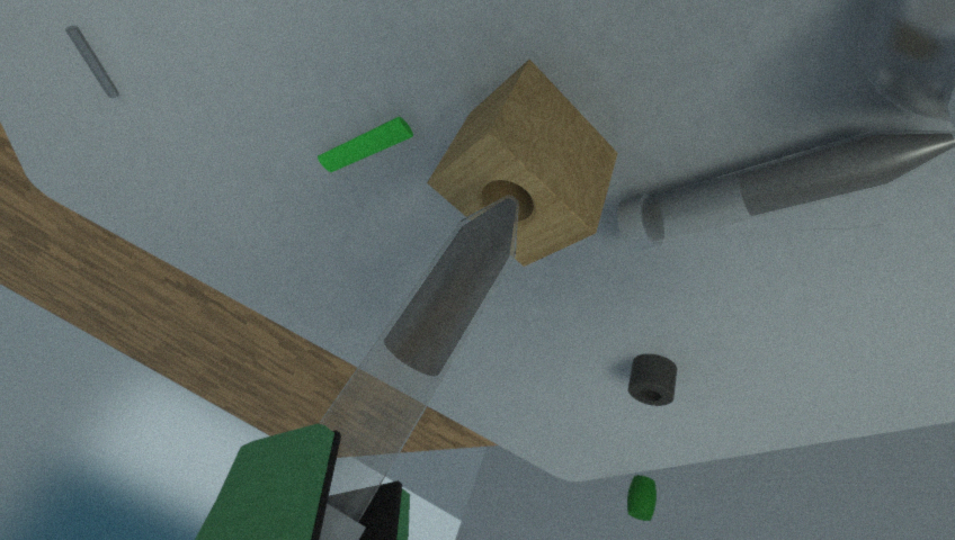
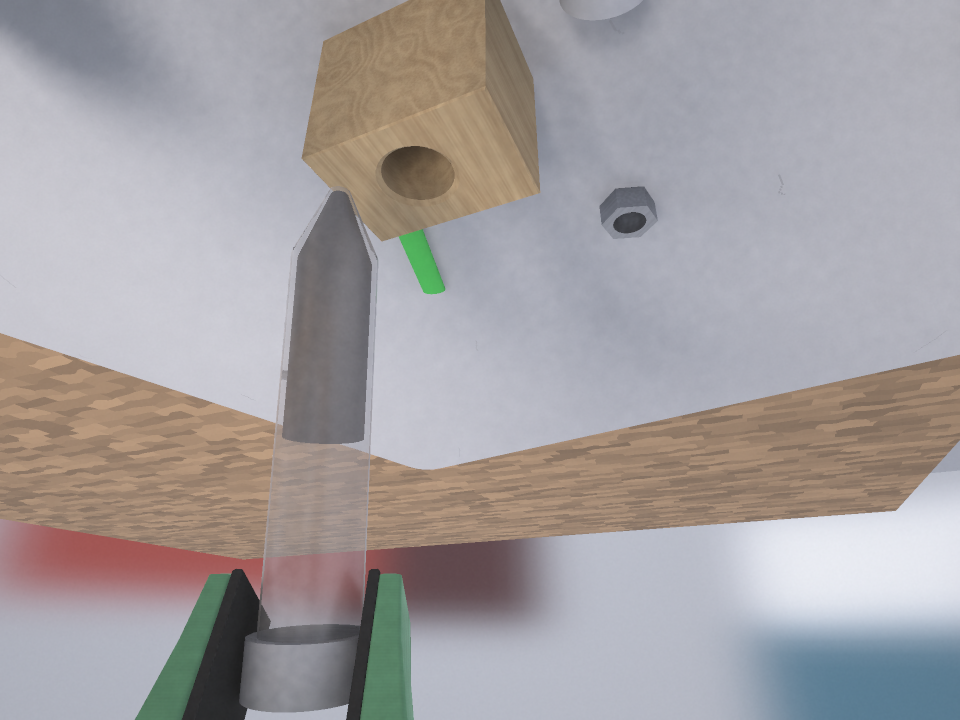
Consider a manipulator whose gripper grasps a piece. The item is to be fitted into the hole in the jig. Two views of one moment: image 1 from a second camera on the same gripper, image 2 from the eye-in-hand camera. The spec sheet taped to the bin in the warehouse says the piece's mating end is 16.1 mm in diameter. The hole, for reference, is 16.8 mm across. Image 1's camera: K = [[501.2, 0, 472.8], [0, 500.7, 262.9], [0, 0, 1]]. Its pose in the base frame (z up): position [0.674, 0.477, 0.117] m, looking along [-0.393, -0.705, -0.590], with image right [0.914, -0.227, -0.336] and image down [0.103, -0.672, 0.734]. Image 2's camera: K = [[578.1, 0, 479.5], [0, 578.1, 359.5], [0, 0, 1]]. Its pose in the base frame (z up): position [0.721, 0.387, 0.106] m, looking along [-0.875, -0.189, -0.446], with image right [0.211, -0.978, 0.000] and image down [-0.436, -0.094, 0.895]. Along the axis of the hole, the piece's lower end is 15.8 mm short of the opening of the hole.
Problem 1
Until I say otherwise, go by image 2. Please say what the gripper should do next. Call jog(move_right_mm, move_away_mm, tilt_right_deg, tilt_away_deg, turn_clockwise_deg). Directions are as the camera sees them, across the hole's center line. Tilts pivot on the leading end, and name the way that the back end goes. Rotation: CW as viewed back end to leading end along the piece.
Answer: jog(15.7, 9.5, -3, -10, 0)
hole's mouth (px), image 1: (505, 204)
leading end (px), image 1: (511, 201)
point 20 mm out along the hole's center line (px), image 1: (484, 251)
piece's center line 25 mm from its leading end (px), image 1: (464, 274)
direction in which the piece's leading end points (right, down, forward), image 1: [0.47, -0.74, 0.48]
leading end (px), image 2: (339, 192)
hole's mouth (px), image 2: (417, 178)
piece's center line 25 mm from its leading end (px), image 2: (332, 311)
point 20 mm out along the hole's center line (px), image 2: (413, 249)
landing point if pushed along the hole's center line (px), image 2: (348, 133)
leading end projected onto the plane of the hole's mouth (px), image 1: (528, 163)

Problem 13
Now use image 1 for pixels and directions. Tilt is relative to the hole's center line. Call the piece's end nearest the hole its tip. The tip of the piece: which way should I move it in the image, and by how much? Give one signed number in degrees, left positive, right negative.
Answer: 7°

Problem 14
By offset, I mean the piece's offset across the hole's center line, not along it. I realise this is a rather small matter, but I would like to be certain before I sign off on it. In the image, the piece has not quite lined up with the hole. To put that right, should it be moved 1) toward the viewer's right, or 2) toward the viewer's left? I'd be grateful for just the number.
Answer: 2

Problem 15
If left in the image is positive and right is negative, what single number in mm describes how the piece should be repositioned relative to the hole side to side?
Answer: +1 mm

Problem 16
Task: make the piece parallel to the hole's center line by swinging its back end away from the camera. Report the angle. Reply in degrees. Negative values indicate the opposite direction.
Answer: -7

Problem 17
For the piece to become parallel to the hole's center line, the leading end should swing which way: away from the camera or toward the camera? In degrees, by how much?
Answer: away, 7 degrees
